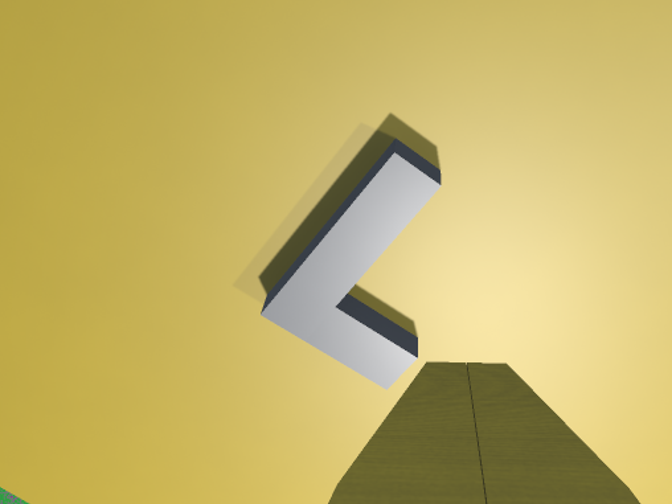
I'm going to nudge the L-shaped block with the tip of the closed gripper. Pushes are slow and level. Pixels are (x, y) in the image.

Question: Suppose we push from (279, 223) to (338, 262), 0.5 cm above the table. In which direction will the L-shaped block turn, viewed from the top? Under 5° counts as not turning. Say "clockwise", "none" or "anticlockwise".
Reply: none

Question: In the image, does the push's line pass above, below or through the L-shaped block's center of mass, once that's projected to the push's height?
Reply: Through it

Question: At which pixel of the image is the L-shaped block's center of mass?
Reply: (353, 275)

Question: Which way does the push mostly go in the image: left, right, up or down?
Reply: right
